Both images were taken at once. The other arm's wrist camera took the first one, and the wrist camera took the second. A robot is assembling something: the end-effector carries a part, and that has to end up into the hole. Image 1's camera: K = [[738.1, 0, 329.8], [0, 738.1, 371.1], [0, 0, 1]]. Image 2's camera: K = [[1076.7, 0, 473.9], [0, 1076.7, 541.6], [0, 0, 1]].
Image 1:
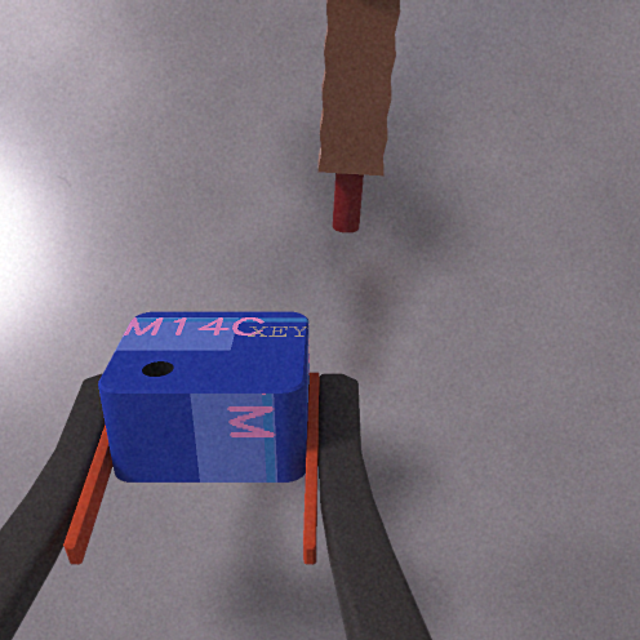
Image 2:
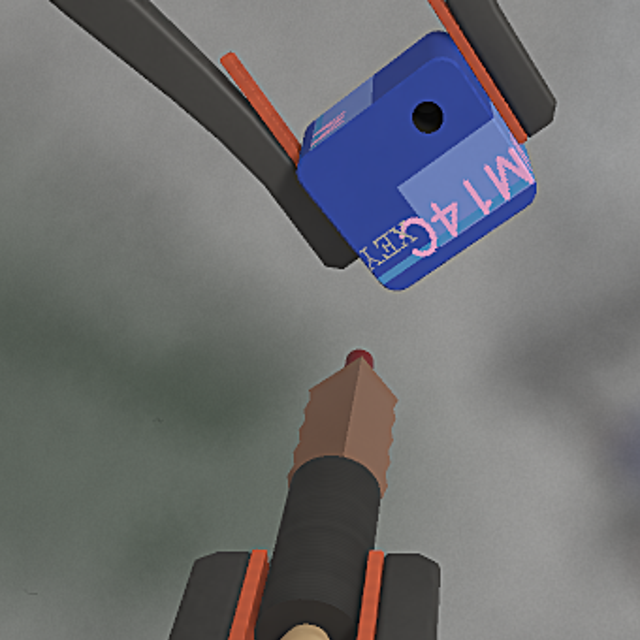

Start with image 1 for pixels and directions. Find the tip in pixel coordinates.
(345, 228)
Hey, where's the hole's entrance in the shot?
(157, 369)
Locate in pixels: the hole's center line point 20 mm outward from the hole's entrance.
(140, 237)
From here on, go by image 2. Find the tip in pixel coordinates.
(360, 361)
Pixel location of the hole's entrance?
(427, 117)
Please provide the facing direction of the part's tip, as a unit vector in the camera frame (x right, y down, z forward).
[0.01, -0.62, 0.78]
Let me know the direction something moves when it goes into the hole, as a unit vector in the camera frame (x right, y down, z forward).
[-0.06, -0.61, 0.79]
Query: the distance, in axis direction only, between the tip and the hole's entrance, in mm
14.5
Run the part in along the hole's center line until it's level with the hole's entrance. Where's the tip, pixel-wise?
(362, 318)
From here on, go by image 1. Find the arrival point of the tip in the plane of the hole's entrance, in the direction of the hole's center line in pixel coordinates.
(344, 311)
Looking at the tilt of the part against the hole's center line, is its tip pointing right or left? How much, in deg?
3 deg left
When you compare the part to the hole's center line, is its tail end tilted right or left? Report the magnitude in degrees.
3 deg right
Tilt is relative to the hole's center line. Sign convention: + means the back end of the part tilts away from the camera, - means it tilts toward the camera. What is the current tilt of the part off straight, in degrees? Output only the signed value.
-2
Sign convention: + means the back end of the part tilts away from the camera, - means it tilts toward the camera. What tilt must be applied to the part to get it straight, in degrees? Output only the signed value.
+2
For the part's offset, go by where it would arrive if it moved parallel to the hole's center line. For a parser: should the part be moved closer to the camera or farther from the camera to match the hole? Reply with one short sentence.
It should be moved closer to the camera.
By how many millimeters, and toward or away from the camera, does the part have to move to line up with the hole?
16.6 mm toward the camera.
